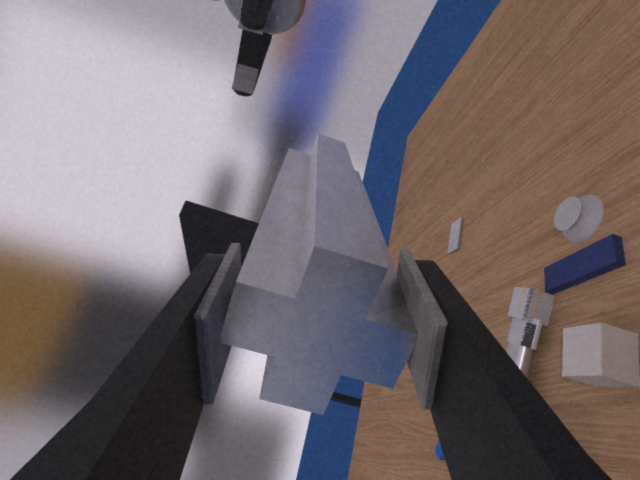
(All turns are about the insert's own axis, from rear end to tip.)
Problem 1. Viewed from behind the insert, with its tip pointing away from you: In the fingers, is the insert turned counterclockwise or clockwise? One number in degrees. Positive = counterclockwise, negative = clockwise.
-17
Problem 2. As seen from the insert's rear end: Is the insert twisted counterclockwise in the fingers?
no
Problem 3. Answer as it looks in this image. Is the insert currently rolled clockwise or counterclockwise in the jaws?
clockwise
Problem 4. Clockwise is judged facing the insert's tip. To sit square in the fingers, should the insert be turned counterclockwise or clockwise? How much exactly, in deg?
17° clockwise
